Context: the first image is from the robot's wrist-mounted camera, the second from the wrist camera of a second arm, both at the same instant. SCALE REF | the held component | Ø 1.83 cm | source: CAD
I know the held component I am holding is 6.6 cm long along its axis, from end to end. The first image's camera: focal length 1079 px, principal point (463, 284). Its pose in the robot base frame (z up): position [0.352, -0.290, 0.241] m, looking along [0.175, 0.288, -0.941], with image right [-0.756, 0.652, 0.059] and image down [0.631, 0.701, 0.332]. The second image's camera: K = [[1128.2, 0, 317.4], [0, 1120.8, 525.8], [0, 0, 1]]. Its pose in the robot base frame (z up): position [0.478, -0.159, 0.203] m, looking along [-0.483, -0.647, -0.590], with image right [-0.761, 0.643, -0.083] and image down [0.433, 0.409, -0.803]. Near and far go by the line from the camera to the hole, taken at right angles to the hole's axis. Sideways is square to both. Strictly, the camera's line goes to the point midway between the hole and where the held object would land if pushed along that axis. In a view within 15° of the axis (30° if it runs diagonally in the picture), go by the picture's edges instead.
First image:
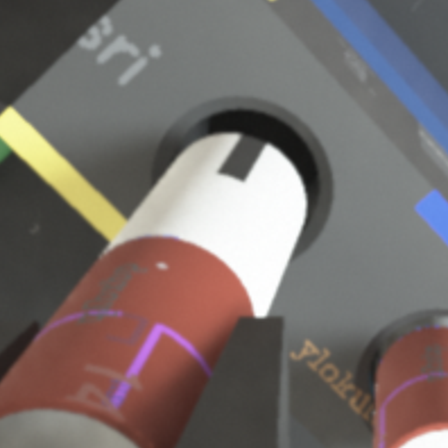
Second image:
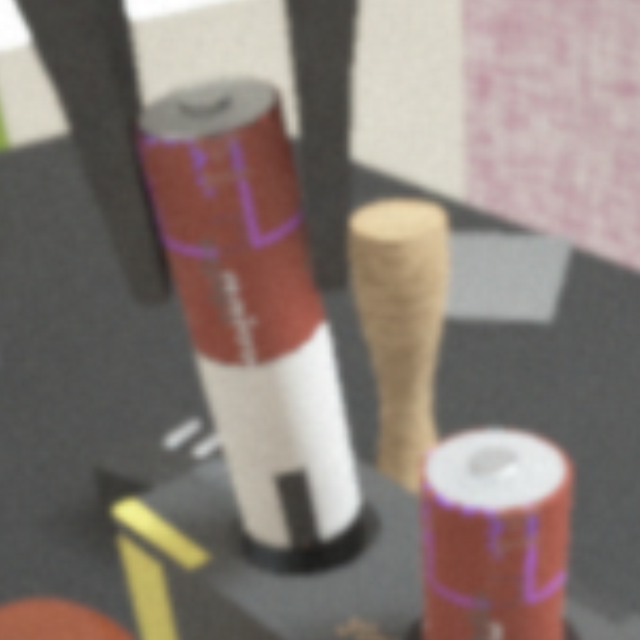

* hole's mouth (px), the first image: (243, 186)
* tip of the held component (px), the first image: (236, 199)
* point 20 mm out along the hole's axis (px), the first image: (220, 228)
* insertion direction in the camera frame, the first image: [-0.06, -0.33, 0.94]
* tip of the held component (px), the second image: (300, 507)
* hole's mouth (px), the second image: (304, 529)
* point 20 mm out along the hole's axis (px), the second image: (292, 422)
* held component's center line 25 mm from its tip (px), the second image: (270, 378)
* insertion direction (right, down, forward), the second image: [0.08, 0.80, 0.59]
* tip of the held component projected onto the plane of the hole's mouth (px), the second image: (303, 531)
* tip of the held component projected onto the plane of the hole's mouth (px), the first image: (241, 190)
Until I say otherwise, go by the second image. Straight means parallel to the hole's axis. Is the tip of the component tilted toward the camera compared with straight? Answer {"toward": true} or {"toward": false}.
{"toward": false}
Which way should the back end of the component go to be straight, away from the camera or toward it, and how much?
Away from the camera, 6 degrees.
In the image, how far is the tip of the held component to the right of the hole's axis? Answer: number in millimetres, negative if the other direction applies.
-0.3
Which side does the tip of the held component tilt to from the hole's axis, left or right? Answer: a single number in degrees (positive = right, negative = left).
5
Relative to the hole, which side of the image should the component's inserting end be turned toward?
Left
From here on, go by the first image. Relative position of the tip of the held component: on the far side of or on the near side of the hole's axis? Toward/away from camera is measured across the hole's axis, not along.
far side
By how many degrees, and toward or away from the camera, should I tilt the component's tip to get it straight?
8 degrees, away from the camera.
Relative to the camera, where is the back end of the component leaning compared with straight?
Away from the camera
